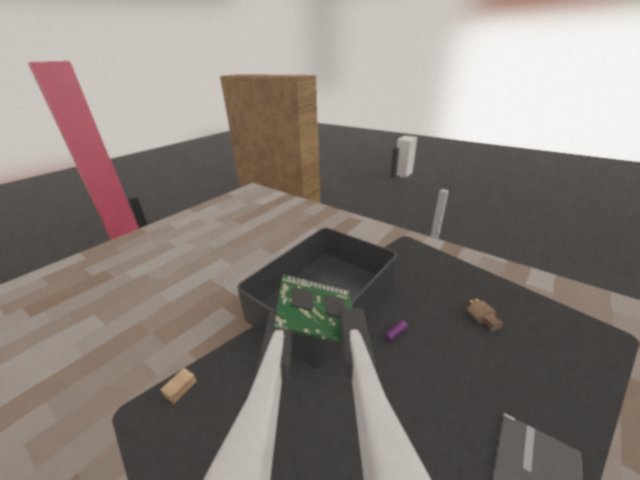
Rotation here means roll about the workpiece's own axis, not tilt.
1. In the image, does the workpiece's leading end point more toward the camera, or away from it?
Away

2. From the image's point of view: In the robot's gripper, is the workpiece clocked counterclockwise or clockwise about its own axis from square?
Clockwise
